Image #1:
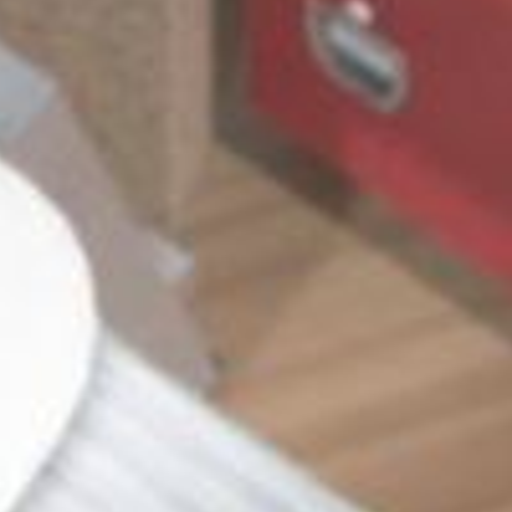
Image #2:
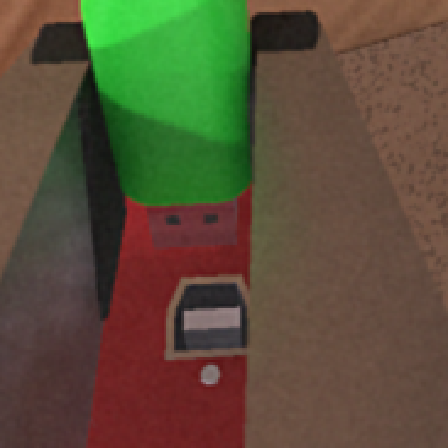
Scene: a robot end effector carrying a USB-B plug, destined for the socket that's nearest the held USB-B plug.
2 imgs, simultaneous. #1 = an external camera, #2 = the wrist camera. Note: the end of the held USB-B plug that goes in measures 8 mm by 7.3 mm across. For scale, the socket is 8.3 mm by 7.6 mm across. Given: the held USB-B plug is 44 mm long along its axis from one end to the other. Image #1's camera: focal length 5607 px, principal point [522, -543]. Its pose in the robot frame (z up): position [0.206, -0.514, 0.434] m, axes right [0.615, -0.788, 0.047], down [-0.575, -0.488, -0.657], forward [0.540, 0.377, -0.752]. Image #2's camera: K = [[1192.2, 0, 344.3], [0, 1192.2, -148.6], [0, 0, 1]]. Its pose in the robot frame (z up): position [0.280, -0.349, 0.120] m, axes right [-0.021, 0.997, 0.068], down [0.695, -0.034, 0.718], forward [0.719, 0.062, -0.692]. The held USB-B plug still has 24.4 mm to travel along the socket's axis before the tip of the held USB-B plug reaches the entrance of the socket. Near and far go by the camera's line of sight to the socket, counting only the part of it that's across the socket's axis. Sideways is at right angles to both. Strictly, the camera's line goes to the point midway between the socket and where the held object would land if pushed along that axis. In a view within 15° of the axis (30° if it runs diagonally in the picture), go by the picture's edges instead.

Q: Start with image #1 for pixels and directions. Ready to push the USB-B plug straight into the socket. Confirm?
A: Yes. It's lined up and straight, so slide it straight in.
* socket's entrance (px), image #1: [355, 57]
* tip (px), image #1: [157, 255]
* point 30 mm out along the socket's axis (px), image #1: [110, 302]
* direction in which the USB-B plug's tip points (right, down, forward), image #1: [0.62, -0.57, 0.54]
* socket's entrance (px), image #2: [211, 315]
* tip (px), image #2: [196, 212]
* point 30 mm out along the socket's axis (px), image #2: [192, 184]
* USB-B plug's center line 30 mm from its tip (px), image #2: [172, 33]
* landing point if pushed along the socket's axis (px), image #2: [211, 315]
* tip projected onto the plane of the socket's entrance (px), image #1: [354, 57]

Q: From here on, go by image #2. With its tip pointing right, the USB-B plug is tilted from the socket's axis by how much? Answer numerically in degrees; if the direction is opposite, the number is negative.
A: -0.2
